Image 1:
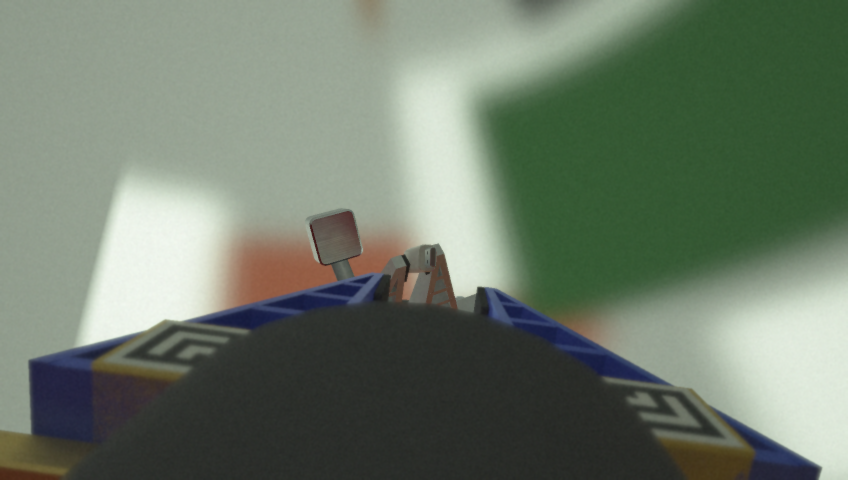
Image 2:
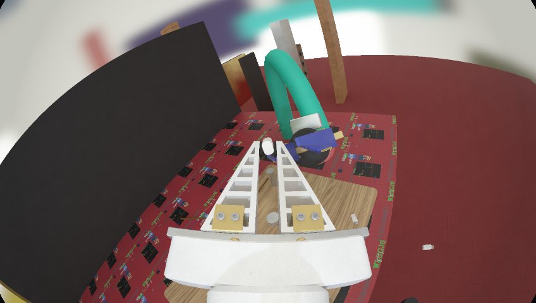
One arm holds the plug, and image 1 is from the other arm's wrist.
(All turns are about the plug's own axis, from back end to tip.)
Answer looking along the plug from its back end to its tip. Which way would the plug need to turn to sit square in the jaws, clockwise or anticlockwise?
clockwise
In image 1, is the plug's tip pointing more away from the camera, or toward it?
toward
